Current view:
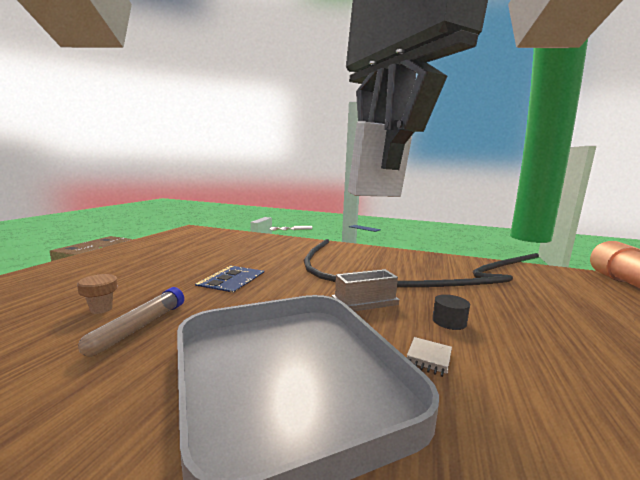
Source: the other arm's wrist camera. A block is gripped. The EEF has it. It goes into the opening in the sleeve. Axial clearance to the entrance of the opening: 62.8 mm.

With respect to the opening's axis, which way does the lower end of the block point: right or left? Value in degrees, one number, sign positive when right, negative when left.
-5
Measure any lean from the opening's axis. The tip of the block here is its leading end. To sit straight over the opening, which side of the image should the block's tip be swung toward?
Right
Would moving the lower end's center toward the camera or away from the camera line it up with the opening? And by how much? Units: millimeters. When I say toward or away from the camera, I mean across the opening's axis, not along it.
Unclear from this view: somewhere between 13.0 mm toward and 3.0 mm toward. A closer look or another angle would help.
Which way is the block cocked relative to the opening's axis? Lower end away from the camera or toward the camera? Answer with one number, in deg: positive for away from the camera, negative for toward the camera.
4
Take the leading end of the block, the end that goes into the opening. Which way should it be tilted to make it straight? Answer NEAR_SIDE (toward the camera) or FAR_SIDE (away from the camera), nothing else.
NEAR_SIDE
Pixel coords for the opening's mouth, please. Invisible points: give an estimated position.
(366,275)
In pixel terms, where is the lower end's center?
(374,194)
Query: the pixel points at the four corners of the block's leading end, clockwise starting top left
(348,192), (391,193), (400,197), (355,195)
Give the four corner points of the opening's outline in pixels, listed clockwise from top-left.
(339,275), (384,270), (394,276), (347,281)
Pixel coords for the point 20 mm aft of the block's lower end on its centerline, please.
(378,167)
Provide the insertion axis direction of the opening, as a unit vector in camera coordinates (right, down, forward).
[-0.03, 0.97, 0.25]
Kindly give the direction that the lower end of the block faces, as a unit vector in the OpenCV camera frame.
[-0.10, 0.94, 0.33]
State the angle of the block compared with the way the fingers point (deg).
4
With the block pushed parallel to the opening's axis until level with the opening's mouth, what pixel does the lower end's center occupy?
(368,273)
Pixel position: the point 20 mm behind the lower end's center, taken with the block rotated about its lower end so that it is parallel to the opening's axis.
(376,167)
